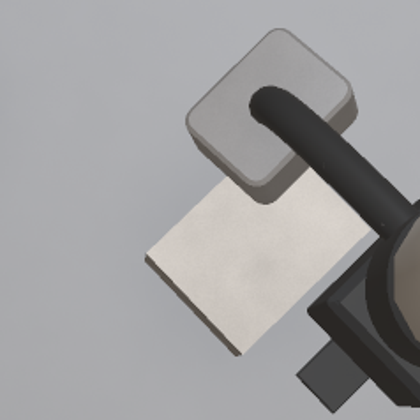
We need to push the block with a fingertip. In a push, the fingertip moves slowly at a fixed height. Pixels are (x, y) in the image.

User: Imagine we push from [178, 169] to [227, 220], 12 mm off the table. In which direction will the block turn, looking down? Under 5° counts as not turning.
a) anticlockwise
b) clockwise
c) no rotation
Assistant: c
